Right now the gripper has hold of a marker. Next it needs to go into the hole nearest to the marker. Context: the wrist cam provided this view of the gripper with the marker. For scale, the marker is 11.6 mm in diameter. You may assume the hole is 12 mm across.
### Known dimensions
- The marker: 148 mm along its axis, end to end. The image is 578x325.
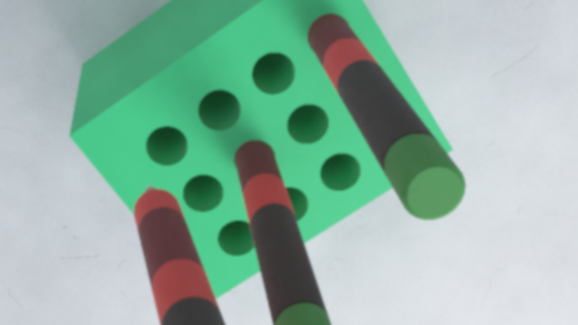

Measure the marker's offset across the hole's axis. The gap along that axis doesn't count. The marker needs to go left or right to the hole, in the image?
Right

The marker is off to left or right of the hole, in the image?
Left

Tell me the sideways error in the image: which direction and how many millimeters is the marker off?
Left, 5.2 mm

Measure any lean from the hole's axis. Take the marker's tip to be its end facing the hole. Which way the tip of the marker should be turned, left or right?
It should be turned to the right.

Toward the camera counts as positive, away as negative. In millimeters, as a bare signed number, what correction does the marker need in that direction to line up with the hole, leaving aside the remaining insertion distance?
3.4

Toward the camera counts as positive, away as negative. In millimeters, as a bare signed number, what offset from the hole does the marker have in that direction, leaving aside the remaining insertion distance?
-3.4

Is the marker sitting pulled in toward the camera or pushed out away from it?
Pushed out away from the camera, 3.4 mm.

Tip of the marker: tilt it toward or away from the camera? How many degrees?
Toward, 6°

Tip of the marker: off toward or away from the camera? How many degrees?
Away, 6°

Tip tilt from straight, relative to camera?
6° away from the camera.
